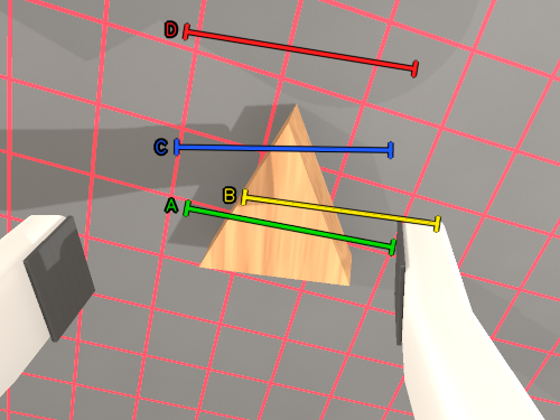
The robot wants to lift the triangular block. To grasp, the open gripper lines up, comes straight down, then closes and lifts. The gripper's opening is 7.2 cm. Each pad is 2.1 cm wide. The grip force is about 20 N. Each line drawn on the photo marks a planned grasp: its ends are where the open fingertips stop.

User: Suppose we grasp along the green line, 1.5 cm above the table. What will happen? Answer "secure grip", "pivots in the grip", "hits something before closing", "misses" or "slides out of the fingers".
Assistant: secure grip
